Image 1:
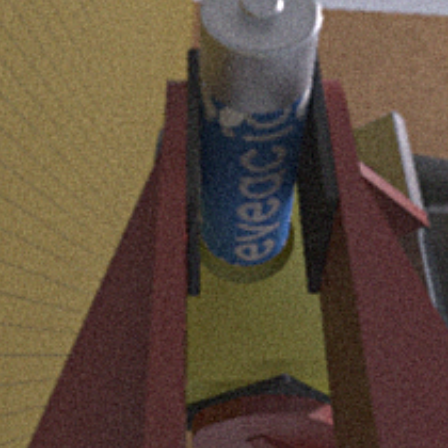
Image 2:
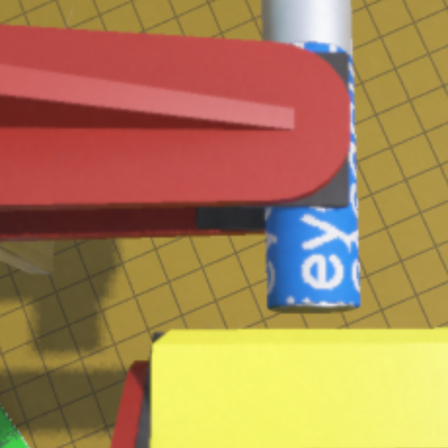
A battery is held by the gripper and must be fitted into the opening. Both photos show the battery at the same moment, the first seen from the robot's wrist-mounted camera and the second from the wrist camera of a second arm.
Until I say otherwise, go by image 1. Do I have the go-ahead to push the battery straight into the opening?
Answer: Yes. It's lined up and straight, so guide it straight in.
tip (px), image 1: (243, 225)
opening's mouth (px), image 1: (243, 235)
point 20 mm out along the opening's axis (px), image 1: (248, 165)
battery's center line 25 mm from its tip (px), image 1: (250, 134)
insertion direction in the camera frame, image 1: [-0.03, 0.71, 0.71]
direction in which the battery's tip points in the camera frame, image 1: [-0.03, 0.69, 0.72]
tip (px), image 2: (313, 309)
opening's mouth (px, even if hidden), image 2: (318, 336)
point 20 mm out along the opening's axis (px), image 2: (317, 207)
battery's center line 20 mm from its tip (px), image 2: (310, 182)
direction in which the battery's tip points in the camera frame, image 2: [0.02, 1.00, -0.09]
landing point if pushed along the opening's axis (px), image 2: (313, 336)
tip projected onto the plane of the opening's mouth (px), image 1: (243, 238)
